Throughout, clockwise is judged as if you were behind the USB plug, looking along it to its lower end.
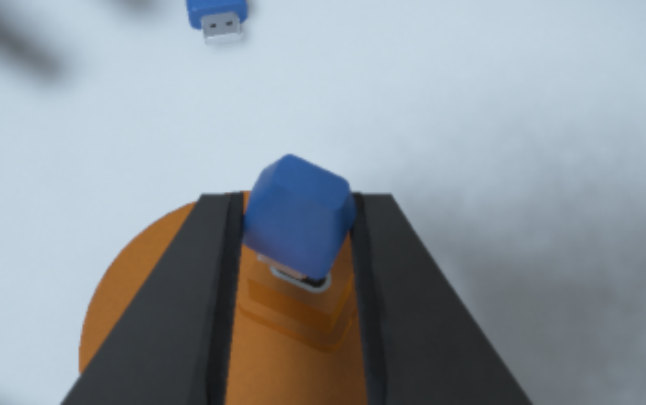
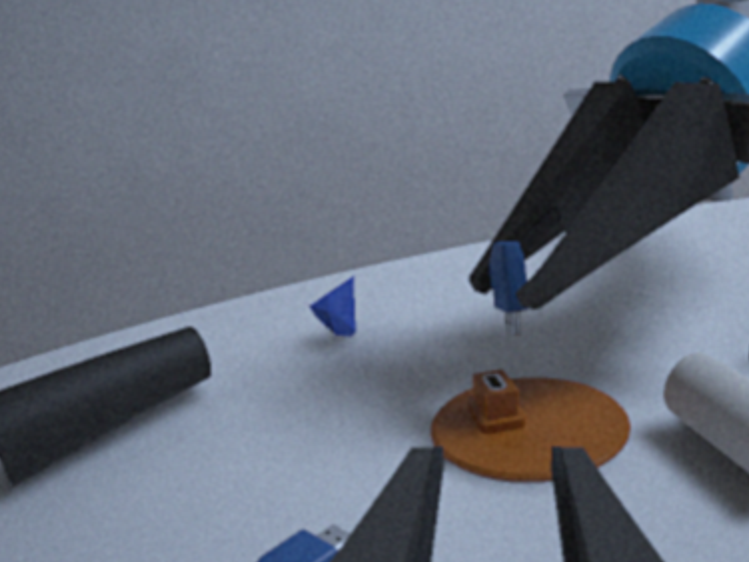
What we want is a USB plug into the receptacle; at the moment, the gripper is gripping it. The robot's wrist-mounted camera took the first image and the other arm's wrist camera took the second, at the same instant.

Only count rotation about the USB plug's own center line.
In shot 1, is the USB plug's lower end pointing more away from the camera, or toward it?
Away
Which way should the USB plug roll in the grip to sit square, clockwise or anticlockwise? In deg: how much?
Anticlockwise, 24°
